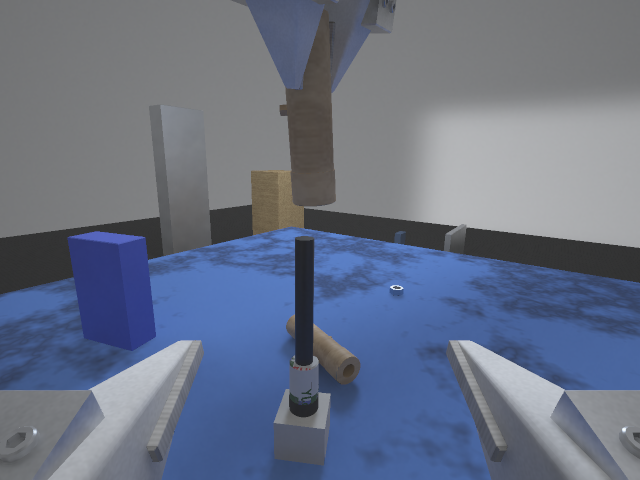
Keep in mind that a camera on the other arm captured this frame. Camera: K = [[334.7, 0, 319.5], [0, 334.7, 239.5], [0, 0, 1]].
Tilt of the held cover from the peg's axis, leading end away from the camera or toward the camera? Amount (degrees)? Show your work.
Leading end at (314, 201)
50 mm back along its center line: (307, 78)
If it were straight, that would be at (315, 80)
The difference has a component of 2.5 px toward the camera
At about 0.57 px/mm, that's 2.5 / 0.57 = 4.4 mm
Its top leans asin(4.4 / 50) = 5° that way, so its leading end points away from the camera
So: 5° away

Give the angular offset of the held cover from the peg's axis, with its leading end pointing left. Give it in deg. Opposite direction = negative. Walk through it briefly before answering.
Leading end at (314, 201)
50 mm back along its center line: (307, 78)
If it were straight, that would be at (315, 80)
The difference has a component of 8.0 px left
At about 2.47 px/mm, that's 8.0 / 2.47 = 3.2 mm
Its top leans asin(3.2 / 50) = 4° that way, so its leading end points right
So: -4

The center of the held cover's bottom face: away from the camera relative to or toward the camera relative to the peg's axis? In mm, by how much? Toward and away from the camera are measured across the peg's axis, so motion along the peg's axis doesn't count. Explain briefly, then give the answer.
Leading end at (314, 201), peg at (304, 238)
Gap along the axis ≈ 15.3 mm
Pushed straight on, it lands at (314, 235)
Its miss has a component of 3.3 px away from the camera
Scale that way ≈ 0.5 px/mm
Offset = 3.3 / 0.5 = 6.6 mm
So: 6.6 mm away
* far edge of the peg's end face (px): (304, 236)
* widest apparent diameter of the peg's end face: 20 px
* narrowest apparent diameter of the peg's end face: 4 px
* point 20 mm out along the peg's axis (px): (304, 192)
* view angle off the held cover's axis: 78°
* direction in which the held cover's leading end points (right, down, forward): [0.05, 0.95, 0.32]
